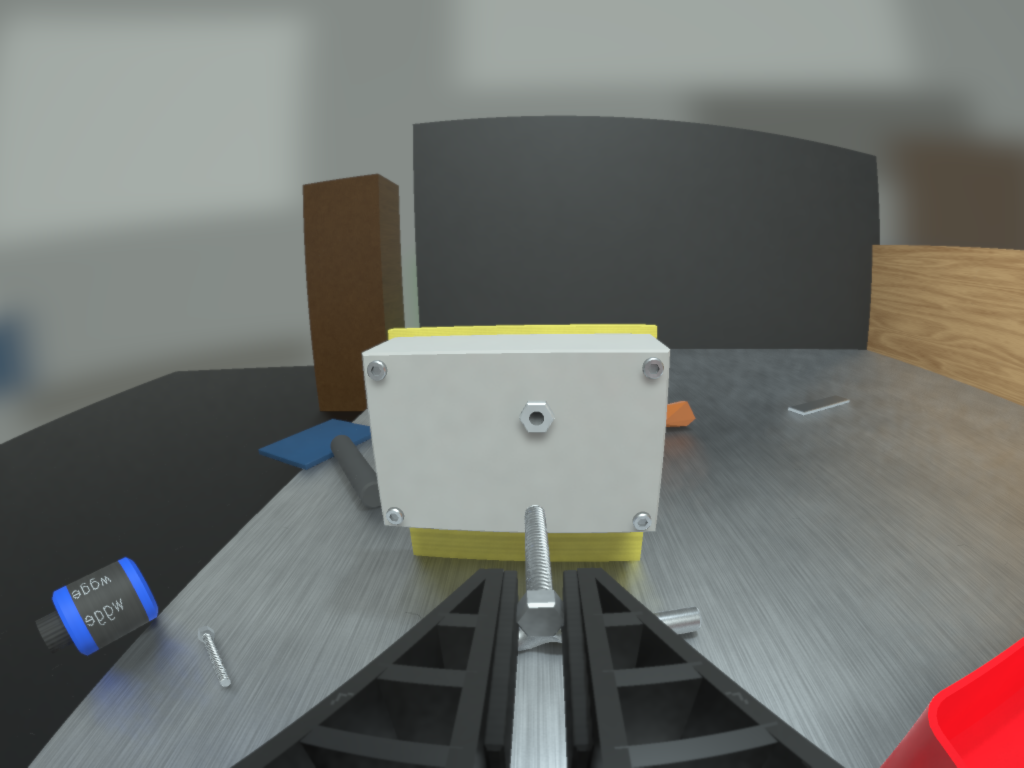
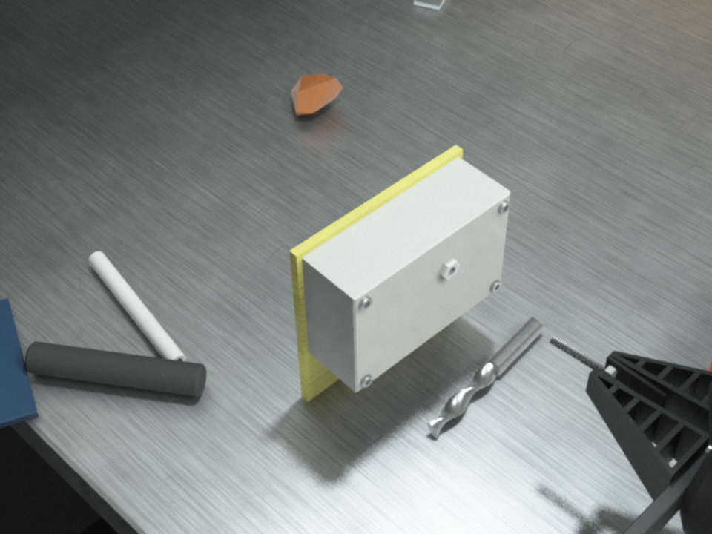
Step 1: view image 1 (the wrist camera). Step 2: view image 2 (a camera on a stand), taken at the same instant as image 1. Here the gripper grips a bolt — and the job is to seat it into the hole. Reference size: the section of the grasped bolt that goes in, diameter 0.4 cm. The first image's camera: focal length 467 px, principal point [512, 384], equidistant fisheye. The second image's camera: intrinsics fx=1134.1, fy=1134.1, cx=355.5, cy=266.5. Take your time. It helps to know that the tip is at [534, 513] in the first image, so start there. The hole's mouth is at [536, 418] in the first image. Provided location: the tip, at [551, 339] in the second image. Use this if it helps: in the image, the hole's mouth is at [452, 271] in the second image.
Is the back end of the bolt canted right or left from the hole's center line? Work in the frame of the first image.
Right
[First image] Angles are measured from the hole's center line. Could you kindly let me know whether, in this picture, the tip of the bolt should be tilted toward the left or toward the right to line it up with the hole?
The tip should be tilted toward the right.
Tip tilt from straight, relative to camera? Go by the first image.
2.0° away from the camera.
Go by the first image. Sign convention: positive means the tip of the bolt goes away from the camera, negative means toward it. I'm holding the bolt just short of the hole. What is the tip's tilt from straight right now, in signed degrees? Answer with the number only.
2.0
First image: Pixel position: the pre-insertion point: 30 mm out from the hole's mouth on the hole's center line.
[531, 457]
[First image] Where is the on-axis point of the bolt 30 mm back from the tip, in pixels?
[540, 617]
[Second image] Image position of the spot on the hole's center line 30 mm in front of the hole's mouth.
[501, 307]
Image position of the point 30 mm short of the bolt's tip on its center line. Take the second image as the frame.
[610, 375]
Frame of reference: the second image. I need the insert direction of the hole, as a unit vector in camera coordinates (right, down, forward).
[-0.67, -0.53, 0.52]
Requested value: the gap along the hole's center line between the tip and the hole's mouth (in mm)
57.0 mm
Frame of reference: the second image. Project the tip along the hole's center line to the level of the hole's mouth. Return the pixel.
[455, 268]
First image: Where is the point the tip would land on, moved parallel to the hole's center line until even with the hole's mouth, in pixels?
[544, 418]
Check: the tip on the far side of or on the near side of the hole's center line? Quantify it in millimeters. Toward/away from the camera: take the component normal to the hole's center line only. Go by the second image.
Far side, 1.3 mm
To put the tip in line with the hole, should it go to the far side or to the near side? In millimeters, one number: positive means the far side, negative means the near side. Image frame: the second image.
-1.3
